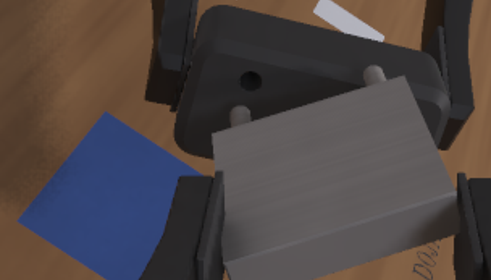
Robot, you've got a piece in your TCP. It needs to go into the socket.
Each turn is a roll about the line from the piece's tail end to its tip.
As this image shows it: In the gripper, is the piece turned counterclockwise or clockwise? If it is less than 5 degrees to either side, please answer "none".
counterclockwise

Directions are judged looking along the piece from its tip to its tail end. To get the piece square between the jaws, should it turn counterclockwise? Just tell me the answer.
yes

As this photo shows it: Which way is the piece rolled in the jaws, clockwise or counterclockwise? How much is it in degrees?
14 degrees counterclockwise

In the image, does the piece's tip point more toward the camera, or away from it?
away

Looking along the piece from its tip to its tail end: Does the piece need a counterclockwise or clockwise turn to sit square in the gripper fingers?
counterclockwise
